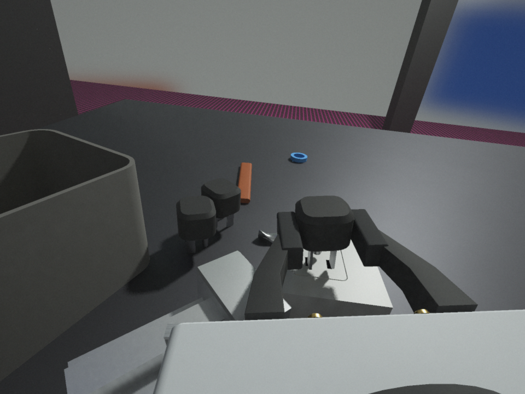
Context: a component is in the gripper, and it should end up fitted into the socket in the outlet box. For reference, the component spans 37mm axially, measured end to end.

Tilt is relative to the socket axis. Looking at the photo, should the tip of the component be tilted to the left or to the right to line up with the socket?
To the left.

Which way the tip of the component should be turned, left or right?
It should be turned to the left.

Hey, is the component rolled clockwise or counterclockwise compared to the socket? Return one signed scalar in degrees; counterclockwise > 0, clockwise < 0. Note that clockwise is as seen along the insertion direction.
6

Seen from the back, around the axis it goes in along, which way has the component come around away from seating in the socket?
Counterclockwise

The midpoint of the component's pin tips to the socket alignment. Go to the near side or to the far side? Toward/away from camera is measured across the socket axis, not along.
Far side

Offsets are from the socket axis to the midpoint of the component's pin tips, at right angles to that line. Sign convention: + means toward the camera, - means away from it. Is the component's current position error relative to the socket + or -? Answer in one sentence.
The error is +.

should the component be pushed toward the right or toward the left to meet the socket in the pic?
toward the left
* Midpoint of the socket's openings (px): (317, 257)
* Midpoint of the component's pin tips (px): (318, 259)
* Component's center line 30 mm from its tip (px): (322, 217)
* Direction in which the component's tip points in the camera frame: [0.03, 0.87, 0.50]
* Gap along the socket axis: 3 mm
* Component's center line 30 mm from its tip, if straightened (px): (329, 217)
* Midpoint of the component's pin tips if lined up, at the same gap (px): (318, 253)
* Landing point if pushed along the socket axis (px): (317, 263)
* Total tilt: 7 deg
